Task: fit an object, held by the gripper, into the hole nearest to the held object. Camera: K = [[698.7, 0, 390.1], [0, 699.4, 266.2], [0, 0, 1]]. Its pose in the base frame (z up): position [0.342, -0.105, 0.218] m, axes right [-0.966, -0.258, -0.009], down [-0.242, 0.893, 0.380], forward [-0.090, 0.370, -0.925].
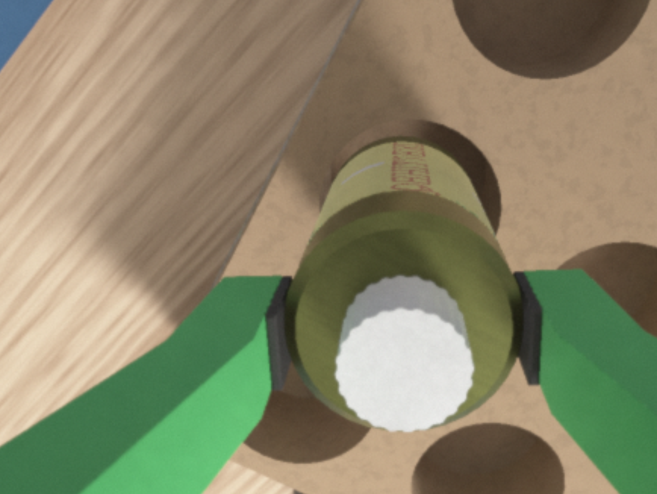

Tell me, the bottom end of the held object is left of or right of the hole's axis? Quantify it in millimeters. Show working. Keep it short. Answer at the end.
Leading end at (401, 207), hole at (410, 210)
Gap along the axis ≈ 2.0 mm
Pushed straight in, it lands at (401, 205)
Its miss has a component of 8.4 px left
Scale that way ≈ 4.06 px/mm
Offset = 8.4 / 4.06 = 2.1 mm
Answer: Left, 2.1 mm
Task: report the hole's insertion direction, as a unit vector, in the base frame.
[0.00, 0.00, -1.00]
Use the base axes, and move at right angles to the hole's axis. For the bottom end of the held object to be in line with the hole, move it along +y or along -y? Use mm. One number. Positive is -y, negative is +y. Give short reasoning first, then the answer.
Move right ≈ 2.1 mm, along [-0.95, -0.30, 0.00]
Move farther from the camera ≈ 1.5 mm, along [-0.30, 0.95, 0.00]
y: 2.1 × -0.3 + 1.5 × 0.95 = 0.8 mm
Answer: -0.8
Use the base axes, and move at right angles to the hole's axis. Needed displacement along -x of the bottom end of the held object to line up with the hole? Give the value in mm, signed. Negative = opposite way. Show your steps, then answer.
Move right ≈ 2.1 mm, along [-0.95, -0.30, 0.00]
Move farther from the camera ≈ 1.5 mm, along [-0.30, 0.95, 0.00]
x: 2.1 × -0.95 + 1.5 × -0.3 = -2.4 mm
Answer: 2.4
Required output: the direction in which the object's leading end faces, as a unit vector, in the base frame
[-0.02, 0.05, -1.00]
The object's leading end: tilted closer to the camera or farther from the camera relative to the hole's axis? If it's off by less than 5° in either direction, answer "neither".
neither
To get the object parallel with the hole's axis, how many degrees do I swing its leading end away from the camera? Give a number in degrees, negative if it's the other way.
-3
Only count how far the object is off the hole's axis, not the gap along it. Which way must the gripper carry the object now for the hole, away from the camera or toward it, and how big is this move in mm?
Away from the camera, 1.5 mm.
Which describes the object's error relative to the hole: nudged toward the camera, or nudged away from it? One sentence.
It's nudged toward the camera.
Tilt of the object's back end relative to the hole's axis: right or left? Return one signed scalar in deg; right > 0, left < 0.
0
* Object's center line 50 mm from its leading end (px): (402, 278)
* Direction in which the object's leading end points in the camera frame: [0.01, -0.33, 0.95]
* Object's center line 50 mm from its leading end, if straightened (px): (403, 293)
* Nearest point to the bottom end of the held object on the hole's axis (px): (410, 213)
